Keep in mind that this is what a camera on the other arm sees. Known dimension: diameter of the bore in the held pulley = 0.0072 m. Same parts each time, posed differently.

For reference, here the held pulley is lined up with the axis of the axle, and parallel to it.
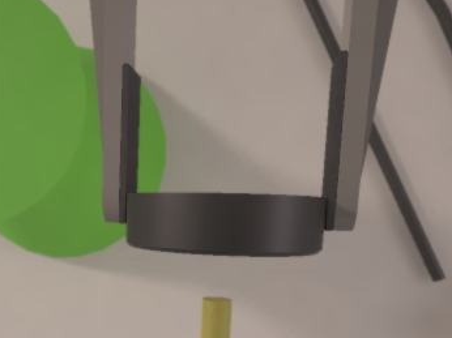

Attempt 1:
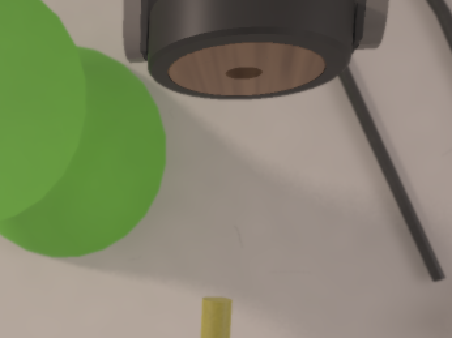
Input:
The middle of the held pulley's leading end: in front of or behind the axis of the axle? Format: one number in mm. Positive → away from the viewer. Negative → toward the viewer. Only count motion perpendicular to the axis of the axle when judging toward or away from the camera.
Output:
2.6

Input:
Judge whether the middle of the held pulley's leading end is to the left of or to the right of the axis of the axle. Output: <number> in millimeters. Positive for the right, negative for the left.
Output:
2.9

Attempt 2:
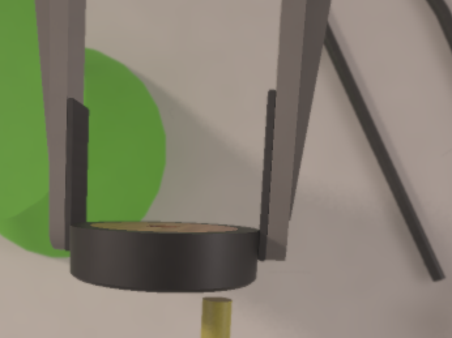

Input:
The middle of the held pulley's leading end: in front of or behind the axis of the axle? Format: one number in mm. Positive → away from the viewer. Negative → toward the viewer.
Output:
0.8

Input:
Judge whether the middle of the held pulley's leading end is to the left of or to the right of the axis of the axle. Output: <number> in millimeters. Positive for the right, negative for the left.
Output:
-11.9

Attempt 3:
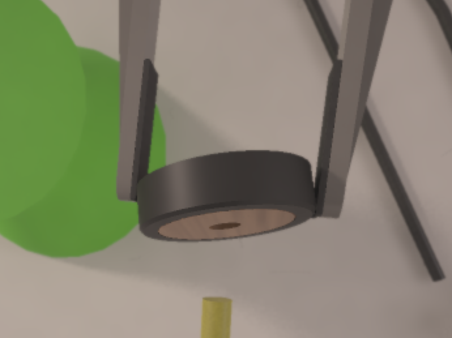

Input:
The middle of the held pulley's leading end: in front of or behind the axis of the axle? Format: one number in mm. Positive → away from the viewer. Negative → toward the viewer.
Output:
11.1

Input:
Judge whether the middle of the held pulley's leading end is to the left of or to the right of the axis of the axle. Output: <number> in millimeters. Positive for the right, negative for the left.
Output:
0.8

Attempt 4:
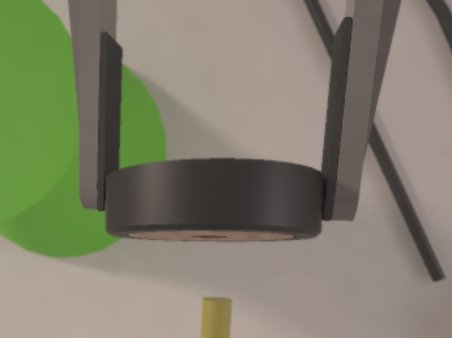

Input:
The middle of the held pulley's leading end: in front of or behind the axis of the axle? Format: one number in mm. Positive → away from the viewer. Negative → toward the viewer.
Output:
-9.5

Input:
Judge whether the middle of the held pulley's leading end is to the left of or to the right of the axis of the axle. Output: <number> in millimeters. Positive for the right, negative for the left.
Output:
-2.3

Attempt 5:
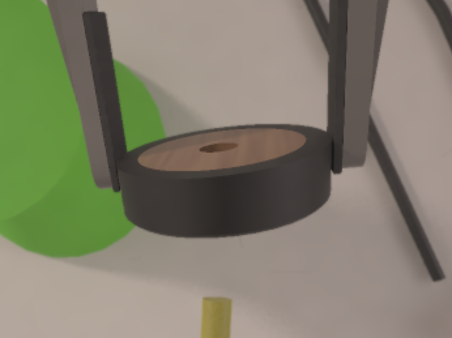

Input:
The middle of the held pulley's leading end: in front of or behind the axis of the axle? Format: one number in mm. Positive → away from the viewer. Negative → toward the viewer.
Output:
-3.5

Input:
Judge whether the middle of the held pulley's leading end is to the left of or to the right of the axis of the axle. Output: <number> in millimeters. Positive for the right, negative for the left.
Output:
0.0

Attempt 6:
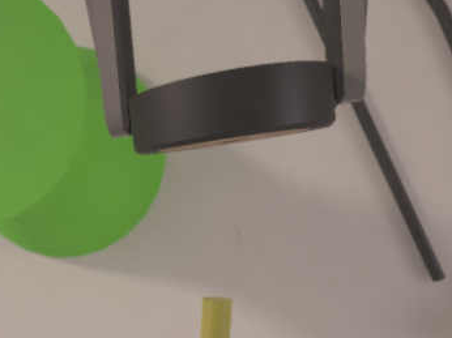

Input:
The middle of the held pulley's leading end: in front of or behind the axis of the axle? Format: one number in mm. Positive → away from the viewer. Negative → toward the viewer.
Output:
0.8

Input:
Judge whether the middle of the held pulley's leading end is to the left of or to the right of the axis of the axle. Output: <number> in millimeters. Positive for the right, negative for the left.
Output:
1.0

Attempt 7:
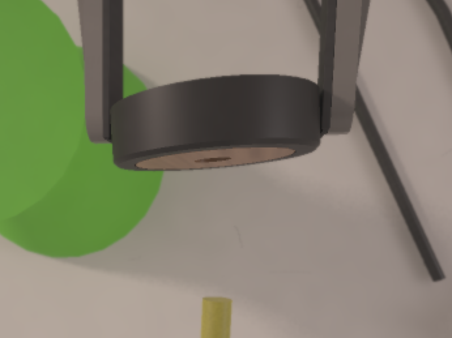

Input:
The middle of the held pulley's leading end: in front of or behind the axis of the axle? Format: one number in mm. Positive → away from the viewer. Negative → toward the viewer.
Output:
-3.6

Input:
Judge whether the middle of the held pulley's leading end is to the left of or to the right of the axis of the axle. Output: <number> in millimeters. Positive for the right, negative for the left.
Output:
-2.3
